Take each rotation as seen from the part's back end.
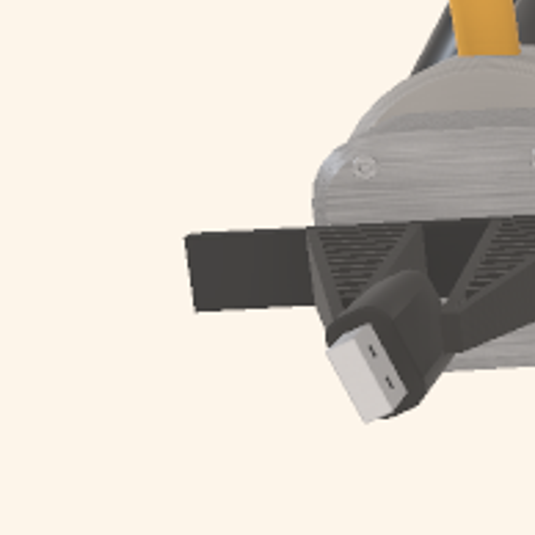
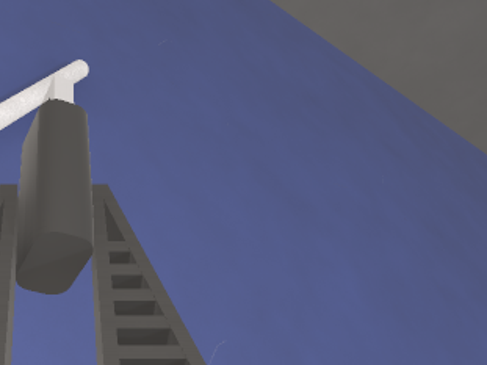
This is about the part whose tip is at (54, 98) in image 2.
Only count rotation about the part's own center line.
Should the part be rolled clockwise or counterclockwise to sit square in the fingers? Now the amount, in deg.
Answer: 21° counterclockwise
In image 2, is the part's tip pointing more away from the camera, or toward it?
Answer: Away
